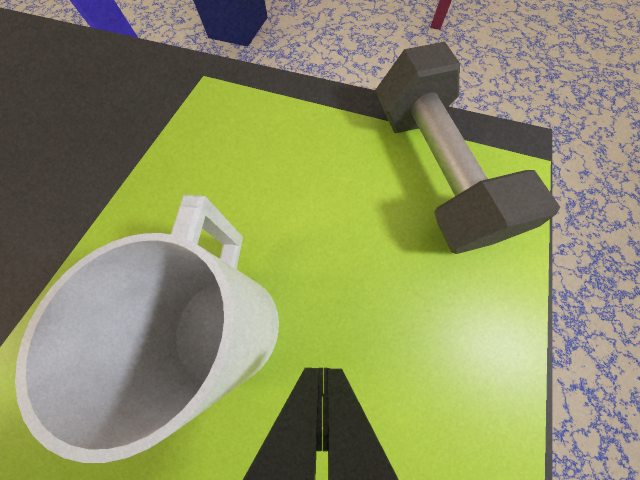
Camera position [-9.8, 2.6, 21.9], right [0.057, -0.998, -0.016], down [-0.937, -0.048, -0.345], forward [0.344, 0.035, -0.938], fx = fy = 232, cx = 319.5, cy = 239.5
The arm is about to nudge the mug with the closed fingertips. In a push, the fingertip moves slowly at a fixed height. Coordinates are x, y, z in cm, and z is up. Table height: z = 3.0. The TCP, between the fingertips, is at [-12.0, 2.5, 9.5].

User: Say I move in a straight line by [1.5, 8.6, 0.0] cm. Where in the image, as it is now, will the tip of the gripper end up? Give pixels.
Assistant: [154, 328]

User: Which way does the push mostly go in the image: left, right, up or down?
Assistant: left

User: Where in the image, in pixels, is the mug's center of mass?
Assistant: [202, 317]

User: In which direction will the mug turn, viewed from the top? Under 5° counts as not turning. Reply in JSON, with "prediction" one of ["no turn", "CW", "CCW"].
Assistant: {"prediction": "CW"}
